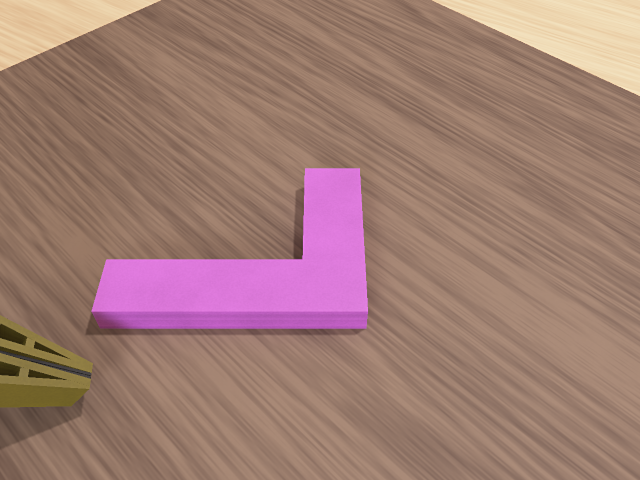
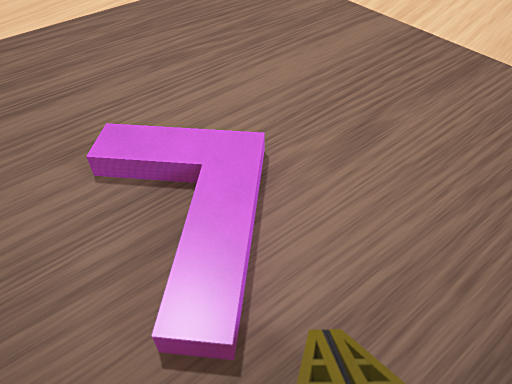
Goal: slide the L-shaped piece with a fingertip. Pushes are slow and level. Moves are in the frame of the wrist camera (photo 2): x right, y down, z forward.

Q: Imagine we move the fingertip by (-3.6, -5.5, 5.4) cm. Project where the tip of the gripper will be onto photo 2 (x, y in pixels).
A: (227, 186)

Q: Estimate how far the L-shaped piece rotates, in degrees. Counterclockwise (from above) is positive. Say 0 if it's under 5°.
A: 0
